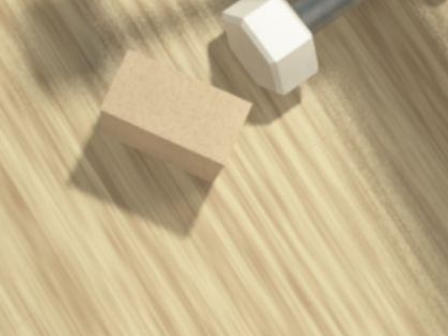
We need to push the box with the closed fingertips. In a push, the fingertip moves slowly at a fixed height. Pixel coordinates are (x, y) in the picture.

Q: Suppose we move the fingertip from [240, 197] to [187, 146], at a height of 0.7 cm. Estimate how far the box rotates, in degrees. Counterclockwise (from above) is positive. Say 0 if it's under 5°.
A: 0
